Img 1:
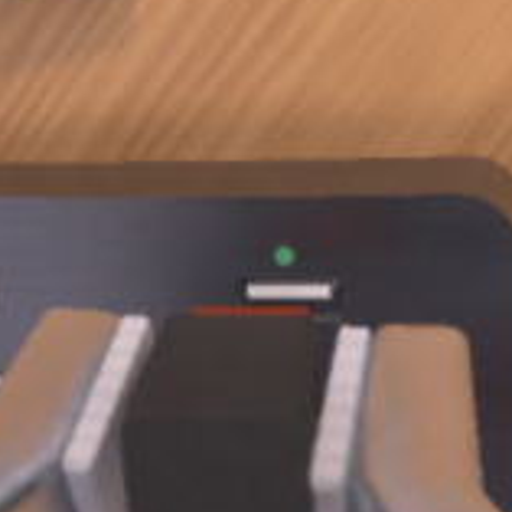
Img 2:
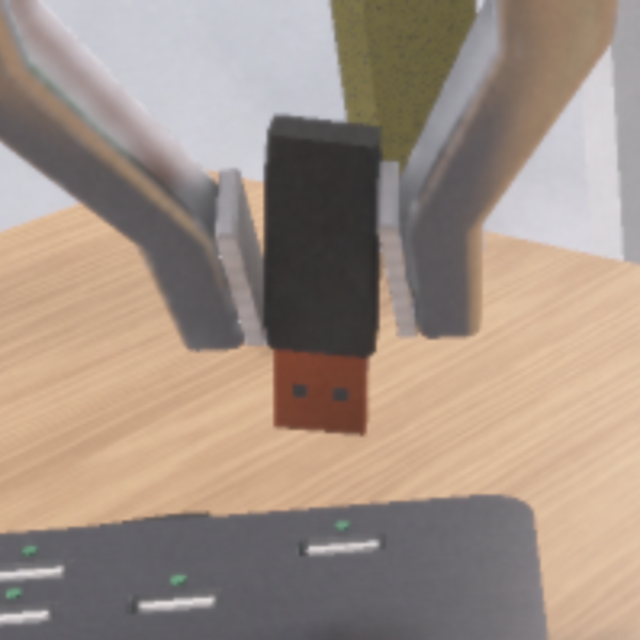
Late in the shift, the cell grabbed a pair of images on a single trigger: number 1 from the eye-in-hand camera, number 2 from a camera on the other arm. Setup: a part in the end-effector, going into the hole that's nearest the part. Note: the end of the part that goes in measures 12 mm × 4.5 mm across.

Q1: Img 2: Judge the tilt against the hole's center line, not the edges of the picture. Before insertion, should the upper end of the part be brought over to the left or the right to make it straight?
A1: left
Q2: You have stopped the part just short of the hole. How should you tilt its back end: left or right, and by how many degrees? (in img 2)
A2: Left, 9.2°
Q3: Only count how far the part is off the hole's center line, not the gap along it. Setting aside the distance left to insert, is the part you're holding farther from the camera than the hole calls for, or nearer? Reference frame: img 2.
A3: Farther
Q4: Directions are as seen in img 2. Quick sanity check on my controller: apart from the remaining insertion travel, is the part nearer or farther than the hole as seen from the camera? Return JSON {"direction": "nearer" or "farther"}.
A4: {"direction": "farther"}
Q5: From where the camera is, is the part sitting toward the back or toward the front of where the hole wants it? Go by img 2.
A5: back
